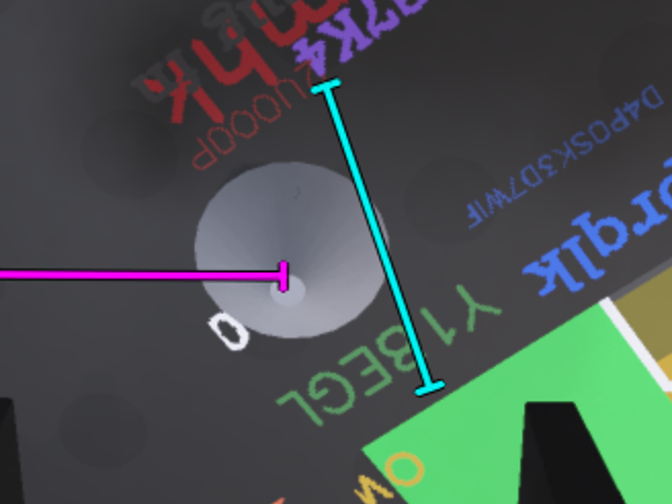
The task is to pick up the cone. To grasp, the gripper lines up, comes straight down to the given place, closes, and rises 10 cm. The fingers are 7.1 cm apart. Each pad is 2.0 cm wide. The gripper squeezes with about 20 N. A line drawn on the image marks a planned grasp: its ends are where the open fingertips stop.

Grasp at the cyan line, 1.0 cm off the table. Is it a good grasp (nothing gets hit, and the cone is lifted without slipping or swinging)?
No.
